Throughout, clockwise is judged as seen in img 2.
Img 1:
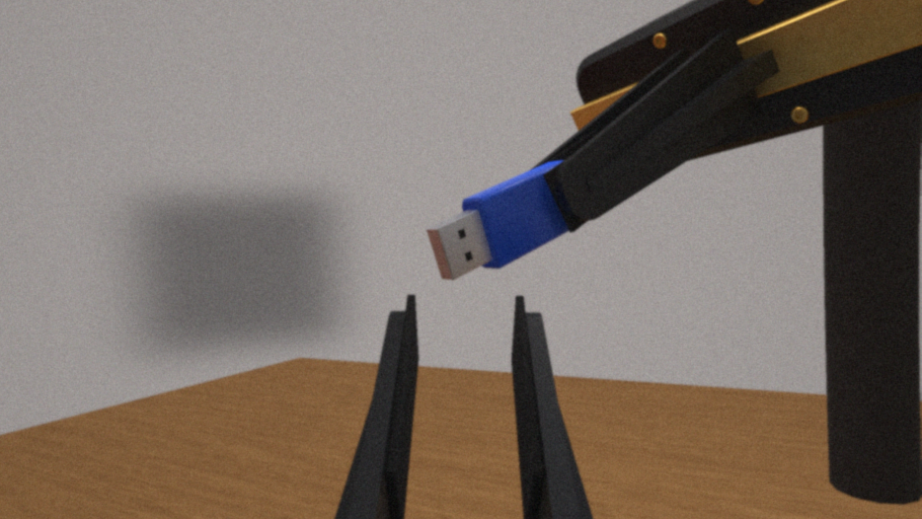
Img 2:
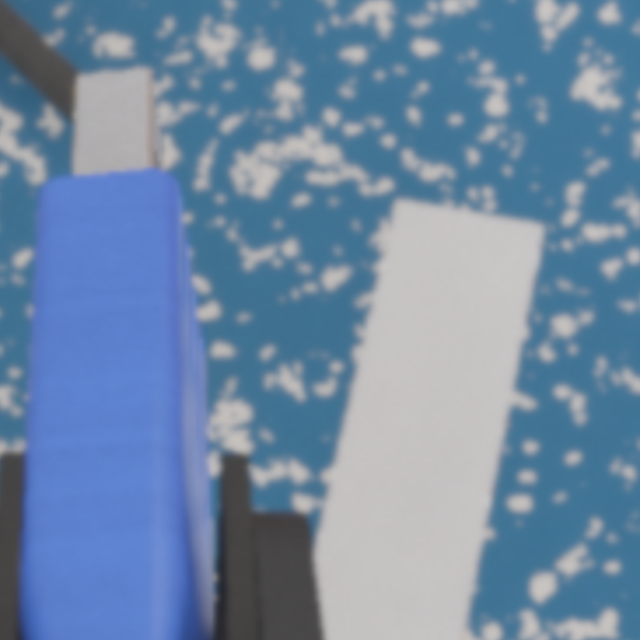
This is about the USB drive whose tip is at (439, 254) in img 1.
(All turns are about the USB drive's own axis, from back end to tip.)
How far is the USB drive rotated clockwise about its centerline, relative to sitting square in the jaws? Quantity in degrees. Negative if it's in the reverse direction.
-7.8
